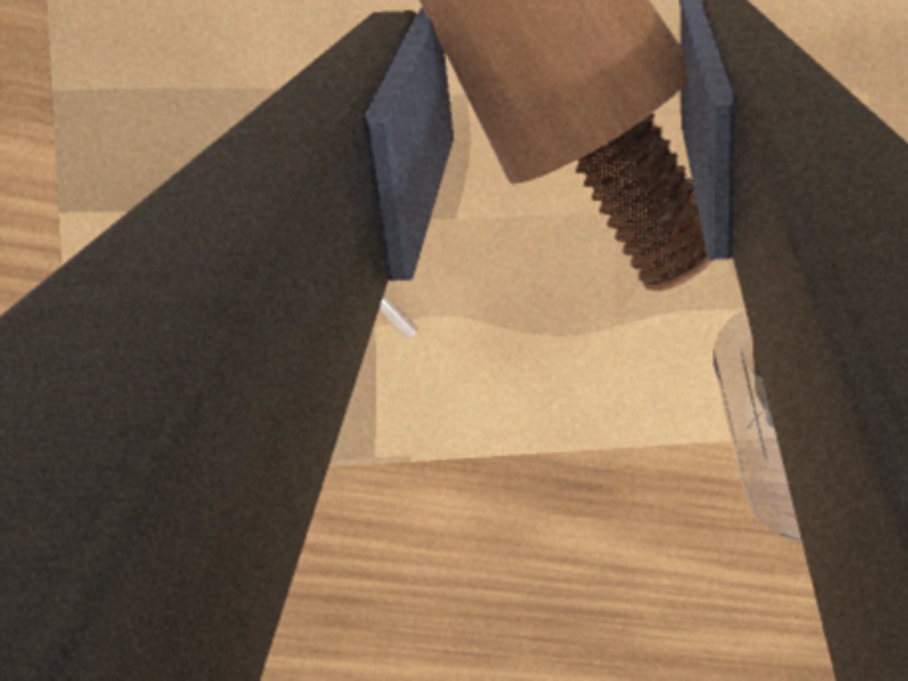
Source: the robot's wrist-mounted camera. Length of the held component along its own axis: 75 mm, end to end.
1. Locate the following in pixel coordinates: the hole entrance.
(781, 346)
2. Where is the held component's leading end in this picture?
(685, 262)
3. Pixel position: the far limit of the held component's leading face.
(687, 243)
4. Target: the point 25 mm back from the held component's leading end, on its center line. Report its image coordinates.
(562, 53)
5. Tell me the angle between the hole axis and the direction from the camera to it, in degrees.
45°
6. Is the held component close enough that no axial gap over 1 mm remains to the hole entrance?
No
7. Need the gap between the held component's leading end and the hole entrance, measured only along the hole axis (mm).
27 mm
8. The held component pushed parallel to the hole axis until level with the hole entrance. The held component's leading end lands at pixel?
(731, 450)
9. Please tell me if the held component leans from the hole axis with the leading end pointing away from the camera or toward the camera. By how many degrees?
Toward, 17°
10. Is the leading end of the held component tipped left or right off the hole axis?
Right
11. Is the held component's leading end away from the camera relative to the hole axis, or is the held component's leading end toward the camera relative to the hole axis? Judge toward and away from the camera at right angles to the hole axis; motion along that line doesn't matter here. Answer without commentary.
Toward
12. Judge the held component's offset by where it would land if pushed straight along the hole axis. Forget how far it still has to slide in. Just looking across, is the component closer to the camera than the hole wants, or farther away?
closer
